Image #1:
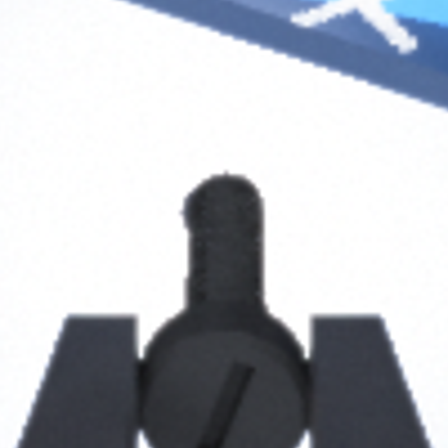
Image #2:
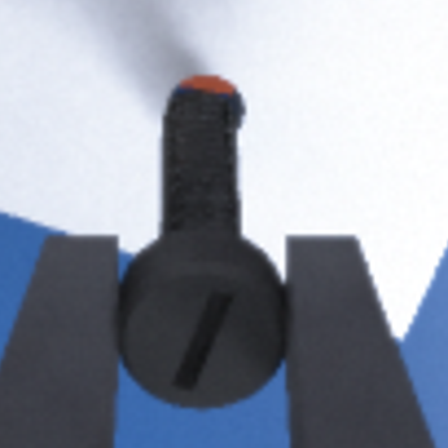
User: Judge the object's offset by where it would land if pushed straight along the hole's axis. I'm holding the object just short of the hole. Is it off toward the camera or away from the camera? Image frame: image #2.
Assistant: It's off away from the camera.
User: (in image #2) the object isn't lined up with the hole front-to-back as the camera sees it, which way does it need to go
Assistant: forward, toward the camera
